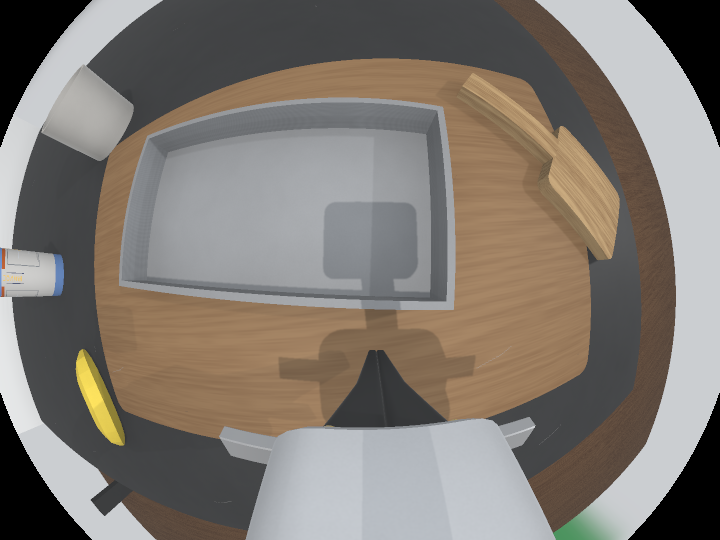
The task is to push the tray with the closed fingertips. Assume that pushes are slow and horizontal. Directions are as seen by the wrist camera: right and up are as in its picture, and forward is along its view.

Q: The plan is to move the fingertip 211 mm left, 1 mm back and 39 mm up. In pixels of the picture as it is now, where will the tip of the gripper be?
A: (111, 279)

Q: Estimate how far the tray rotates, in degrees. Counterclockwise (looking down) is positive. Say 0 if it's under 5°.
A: 0
